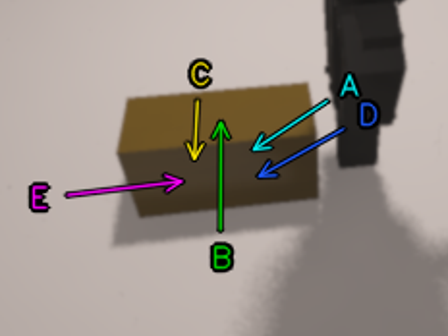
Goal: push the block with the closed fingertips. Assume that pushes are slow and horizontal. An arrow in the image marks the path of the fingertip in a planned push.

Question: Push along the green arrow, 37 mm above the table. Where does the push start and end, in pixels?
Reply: From (220, 230) to (220, 122)

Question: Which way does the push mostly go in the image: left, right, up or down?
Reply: up

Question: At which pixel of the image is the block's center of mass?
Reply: (225, 149)

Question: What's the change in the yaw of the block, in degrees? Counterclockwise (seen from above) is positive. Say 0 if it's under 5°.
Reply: 0
